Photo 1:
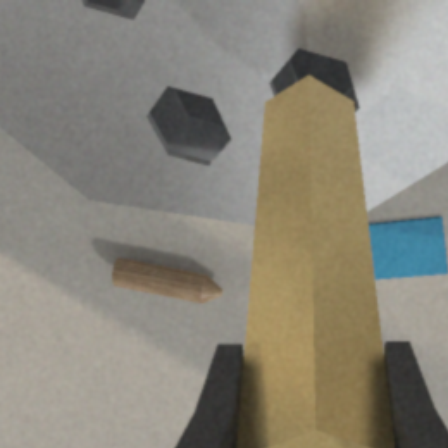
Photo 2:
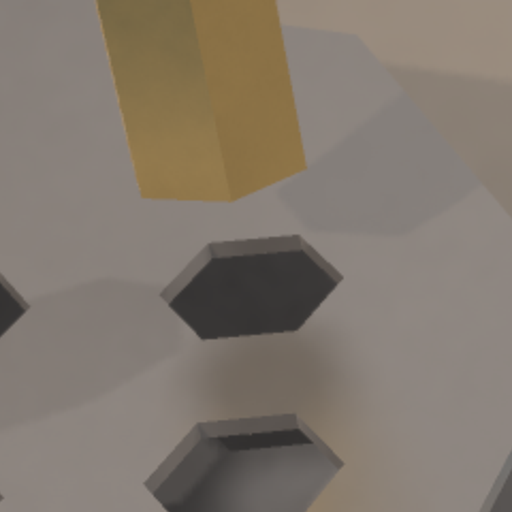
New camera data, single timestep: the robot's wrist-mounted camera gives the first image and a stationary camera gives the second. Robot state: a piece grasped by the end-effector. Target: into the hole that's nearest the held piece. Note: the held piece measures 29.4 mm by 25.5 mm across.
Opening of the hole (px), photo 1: (314, 95)
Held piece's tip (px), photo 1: (309, 127)
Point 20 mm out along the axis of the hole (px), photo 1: (304, 129)
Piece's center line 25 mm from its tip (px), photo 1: (310, 171)
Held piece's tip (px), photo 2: (218, 165)
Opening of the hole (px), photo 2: (251, 286)
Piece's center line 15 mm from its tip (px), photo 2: (199, 74)
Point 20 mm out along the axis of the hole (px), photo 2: (228, 183)
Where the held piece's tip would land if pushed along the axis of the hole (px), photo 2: (244, 277)
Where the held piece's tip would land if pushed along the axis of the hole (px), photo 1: (321, 89)

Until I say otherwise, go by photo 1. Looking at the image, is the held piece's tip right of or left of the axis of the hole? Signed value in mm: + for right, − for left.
+1.4

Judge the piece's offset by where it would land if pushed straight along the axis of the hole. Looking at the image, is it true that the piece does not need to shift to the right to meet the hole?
Yes

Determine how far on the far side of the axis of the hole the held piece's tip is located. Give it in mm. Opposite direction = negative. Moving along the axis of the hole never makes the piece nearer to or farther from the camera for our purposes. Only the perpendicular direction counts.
-2.6

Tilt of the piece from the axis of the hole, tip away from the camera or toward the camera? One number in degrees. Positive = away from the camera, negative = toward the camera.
+7

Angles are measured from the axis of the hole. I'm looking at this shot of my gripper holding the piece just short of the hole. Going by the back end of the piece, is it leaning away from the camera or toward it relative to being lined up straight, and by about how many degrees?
Toward the camera, 7°

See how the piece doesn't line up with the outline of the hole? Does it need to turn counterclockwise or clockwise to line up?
counterclockwise

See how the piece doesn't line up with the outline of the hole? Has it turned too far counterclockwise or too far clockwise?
clockwise
